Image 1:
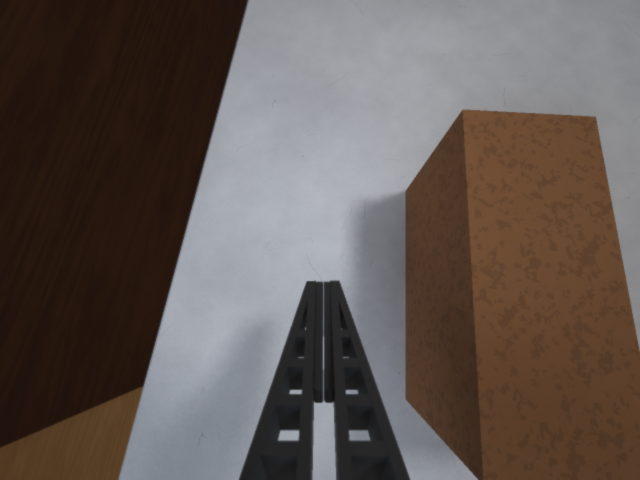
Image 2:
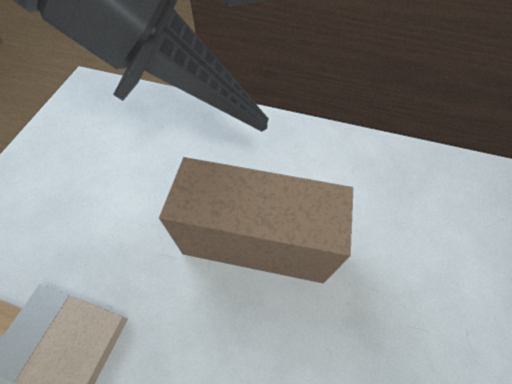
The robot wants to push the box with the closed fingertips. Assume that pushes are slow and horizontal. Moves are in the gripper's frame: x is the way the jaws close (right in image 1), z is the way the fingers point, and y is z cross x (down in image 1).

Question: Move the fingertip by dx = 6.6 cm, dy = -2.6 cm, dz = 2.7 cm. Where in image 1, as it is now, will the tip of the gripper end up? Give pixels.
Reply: (499, 185)

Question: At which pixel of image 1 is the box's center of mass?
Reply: (483, 283)

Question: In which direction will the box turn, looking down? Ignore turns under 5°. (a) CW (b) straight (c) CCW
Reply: a

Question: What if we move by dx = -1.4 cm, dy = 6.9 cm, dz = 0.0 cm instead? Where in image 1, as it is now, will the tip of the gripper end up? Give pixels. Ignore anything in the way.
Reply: (294, 396)

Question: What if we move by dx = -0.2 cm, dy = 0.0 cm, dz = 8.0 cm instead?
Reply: (319, 195)
